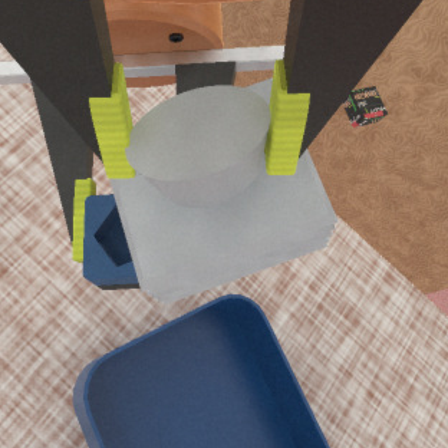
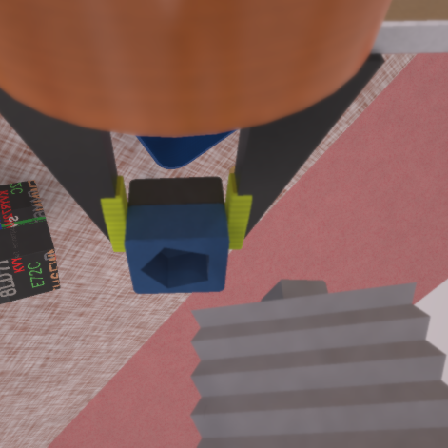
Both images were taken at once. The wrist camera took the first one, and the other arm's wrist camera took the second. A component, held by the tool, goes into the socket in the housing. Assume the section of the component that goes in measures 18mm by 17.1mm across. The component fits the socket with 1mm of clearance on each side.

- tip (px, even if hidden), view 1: (225, 218)
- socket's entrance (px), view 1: (127, 233)
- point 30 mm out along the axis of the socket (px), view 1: (106, 208)
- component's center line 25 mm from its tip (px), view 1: (218, 196)
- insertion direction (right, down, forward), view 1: [0.07, 0.39, 0.92]
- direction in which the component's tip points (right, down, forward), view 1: [0.11, 0.37, 0.92]
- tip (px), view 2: (295, 294)
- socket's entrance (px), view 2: (178, 269)
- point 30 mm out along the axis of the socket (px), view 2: (180, 376)
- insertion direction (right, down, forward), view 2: [-0.01, -0.75, 0.66]
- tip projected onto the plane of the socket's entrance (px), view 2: (288, 264)
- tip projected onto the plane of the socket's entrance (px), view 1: (226, 226)

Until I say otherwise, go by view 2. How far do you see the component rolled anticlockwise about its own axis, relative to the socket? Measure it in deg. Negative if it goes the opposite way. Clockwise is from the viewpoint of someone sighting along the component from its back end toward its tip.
16

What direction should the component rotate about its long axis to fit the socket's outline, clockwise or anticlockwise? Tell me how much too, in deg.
clockwise, 16°

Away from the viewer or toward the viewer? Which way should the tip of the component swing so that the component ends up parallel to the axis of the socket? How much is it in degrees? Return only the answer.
away, 1°

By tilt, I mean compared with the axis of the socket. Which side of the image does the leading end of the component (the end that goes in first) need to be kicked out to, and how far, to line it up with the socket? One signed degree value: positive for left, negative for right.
2°

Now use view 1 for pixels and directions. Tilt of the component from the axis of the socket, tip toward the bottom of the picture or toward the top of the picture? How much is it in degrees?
up, 1°
